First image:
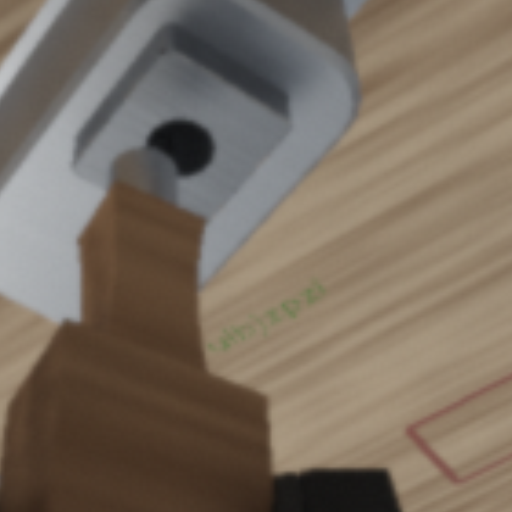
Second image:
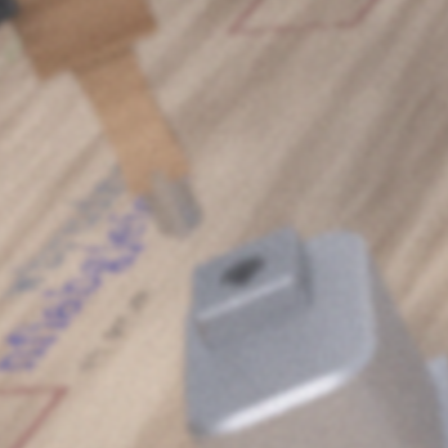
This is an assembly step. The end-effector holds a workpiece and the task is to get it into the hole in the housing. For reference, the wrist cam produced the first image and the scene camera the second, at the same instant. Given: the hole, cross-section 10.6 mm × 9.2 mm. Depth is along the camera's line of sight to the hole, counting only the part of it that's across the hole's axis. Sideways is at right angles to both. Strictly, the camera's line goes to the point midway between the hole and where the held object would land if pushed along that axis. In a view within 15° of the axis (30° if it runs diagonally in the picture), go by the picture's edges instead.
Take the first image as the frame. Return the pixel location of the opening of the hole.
[180, 148]
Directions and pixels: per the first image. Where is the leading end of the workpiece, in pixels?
[142, 174]
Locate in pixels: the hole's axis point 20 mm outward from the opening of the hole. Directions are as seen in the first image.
[177, 243]
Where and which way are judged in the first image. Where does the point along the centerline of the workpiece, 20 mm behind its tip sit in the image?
[139, 283]
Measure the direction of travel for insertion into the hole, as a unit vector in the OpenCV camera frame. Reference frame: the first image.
[0.02, -0.65, 0.76]
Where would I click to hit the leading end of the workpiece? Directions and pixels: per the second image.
[183, 225]
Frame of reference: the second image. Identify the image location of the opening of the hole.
[243, 270]
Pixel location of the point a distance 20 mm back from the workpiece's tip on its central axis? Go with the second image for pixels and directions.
[137, 130]
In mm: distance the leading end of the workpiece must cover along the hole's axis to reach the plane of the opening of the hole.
12.0 mm
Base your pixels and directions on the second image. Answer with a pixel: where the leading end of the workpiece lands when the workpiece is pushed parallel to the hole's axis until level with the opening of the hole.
[212, 281]
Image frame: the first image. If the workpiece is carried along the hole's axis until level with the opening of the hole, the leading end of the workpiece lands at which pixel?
[146, 120]
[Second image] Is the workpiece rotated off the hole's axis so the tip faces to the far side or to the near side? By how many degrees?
1° to the far side
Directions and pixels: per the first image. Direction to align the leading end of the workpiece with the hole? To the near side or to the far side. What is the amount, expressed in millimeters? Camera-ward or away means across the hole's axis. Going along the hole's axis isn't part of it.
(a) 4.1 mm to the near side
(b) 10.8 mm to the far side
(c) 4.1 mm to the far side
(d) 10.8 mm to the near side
c
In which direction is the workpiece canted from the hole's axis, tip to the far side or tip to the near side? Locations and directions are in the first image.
near side
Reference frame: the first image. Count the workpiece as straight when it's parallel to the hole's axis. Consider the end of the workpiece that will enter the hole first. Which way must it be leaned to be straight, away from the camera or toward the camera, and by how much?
Away from the camera, 2°
